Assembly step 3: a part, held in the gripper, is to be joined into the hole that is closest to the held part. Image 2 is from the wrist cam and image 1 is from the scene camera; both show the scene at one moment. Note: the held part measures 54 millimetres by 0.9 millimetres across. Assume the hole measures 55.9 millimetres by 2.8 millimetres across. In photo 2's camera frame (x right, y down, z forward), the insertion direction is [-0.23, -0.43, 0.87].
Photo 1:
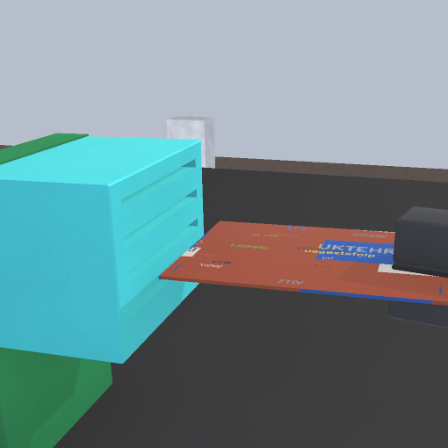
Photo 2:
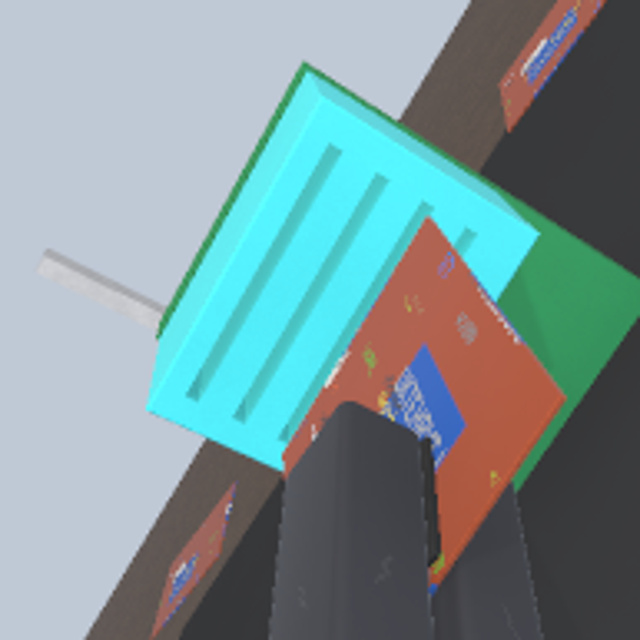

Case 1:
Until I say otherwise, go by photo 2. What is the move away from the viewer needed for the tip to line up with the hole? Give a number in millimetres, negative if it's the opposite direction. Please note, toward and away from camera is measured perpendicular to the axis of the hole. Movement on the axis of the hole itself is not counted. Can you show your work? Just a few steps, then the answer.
Photo 2: tip at (354, 339), hole at (353, 327)
Photo 1: tip at (192, 246), hole at (166, 247)
Let g be the gap along the axis, d the offset away from photo 2's camera, and s the offset to the right in photo 2
s ≈ -0.5 mm
In photo 2 it looks 2.2 mm out along the axis: 0.34 g + 0.94 d = 2.2
In photo 1 it looks 7.5 mm out along the axis: 0.93 g - 0.16 d + 0.33 s = 7.5
Solving: g = 8.1 mm, d = -0.6 mm
Answer: 0.6

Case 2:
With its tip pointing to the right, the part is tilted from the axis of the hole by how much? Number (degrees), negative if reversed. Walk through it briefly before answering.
Tip at (354, 339)
50 mm back along its center line: (389, 454)
If it were straight, that would be at (388, 456)
The difference has a component of 1.8 px to the right
At about 6.94 px/mm, that's 1.8 / 6.94 = 0.3 mm
Its tail end leans asin(0.3 / 50) = 0° that way
Answer: 0
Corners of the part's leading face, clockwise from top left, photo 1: (160, 274), (218, 222), (218, 224), (160, 277)
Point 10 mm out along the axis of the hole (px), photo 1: (198, 249)
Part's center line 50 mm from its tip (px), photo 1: (363, 259)
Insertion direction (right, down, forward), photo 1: [-0.95, -0.10, 0.28]
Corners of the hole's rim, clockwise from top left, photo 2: (422, 200), (434, 207), (289, 445), (277, 439)
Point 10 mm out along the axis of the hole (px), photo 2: (358, 344)
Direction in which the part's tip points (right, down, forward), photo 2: [-0.23, -0.43, 0.87]
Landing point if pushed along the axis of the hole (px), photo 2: (349, 325)
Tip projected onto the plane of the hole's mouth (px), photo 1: (166, 244)
